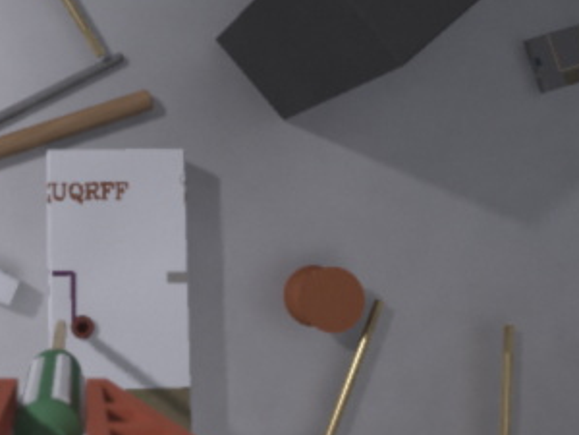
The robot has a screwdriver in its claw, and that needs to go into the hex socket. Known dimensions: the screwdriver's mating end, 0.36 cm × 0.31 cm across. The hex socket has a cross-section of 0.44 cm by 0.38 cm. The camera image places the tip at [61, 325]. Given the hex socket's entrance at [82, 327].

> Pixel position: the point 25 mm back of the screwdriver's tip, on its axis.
[59, 342]
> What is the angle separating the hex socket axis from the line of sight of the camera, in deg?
8
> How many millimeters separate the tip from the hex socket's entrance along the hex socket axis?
Hard to tell from nearly end-on: roughly 7 to 33 mm. A side view would settle it.
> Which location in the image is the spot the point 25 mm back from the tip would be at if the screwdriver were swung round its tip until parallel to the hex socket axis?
[65, 335]
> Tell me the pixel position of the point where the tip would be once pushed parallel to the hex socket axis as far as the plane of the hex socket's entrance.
[59, 321]
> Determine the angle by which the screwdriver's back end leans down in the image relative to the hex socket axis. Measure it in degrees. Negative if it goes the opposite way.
4
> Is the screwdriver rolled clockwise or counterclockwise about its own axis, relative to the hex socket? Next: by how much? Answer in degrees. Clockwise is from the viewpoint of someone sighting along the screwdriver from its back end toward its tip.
Unclear from this view: probably between 18 degrees clockwise and 23 degrees counterclockwise. I'd look again from closer, or from another side.
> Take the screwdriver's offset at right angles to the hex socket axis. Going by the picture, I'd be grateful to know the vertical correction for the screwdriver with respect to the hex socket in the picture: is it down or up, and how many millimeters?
Down, 2.1 mm
